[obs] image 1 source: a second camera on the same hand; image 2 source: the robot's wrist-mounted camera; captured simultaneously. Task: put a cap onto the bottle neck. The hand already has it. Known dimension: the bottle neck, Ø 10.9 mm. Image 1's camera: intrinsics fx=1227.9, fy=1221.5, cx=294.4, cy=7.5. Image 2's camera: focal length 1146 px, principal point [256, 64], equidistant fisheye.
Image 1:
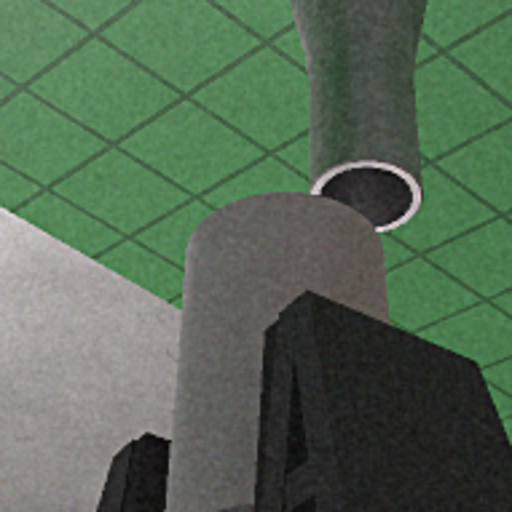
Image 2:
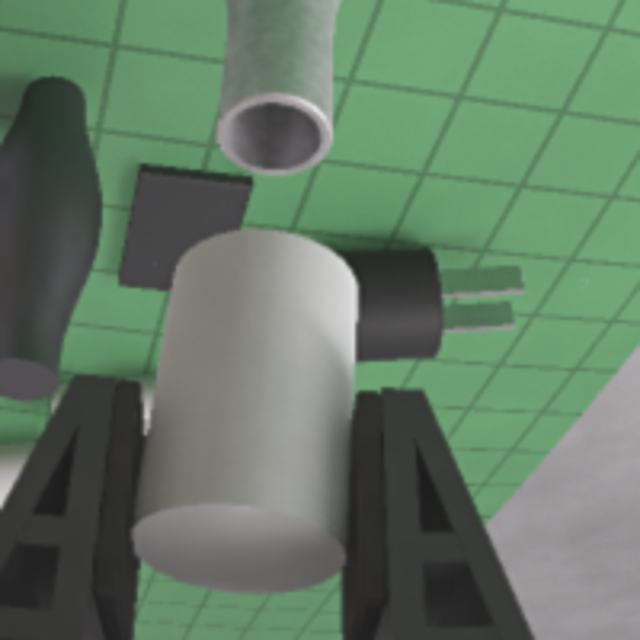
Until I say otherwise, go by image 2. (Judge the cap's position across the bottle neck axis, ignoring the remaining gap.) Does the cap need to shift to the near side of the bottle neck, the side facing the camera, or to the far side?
near
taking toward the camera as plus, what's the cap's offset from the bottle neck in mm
-8.9 mm
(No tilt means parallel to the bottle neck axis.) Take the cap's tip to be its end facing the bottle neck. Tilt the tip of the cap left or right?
Left
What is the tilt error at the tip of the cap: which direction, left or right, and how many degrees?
Right, 2°
